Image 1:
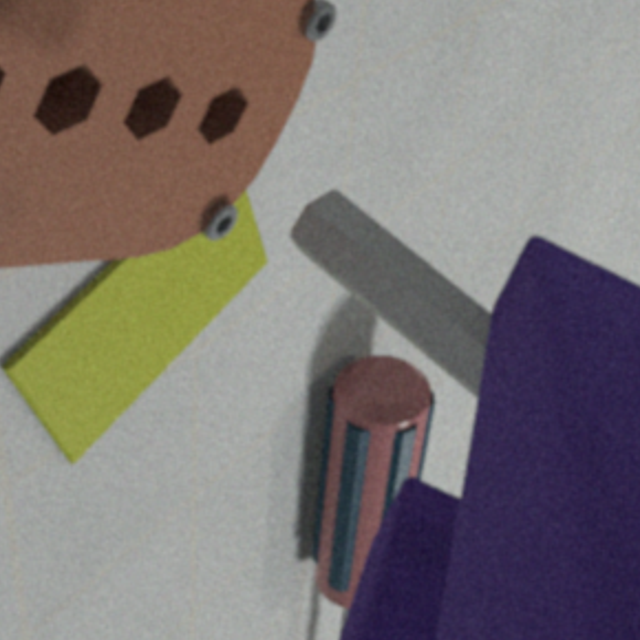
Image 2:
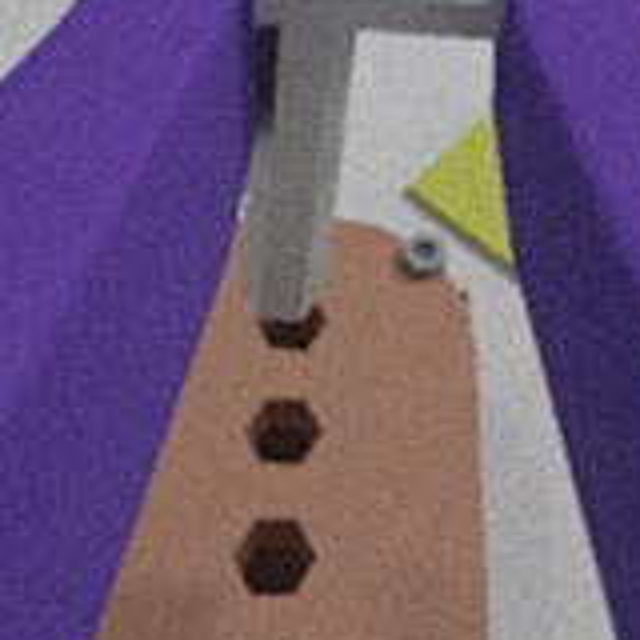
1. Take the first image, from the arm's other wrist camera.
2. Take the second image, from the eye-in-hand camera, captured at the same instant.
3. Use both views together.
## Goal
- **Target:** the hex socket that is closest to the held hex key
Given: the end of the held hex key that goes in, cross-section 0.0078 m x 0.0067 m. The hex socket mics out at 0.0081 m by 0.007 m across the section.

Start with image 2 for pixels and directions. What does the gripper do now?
Swing the held hex key's rear end 4 degrees left, pivoting on its tip. Shift the held hex key 1.2 mm towards the camera. Then slide it straight in.
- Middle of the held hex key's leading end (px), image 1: (314, 217)
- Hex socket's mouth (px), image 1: (153, 108)
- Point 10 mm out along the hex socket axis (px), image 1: (220, 156)
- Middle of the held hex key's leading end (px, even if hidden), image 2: (281, 288)
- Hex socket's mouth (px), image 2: (283, 430)
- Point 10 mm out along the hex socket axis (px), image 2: (282, 375)
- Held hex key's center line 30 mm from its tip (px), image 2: (303, 65)
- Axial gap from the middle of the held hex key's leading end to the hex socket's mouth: 22.2 mm
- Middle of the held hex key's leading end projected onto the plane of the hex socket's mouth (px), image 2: (284, 419)
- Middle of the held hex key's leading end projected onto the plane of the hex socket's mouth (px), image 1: (160, 109)

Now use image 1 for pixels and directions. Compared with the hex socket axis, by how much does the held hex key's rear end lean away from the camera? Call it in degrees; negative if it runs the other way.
1
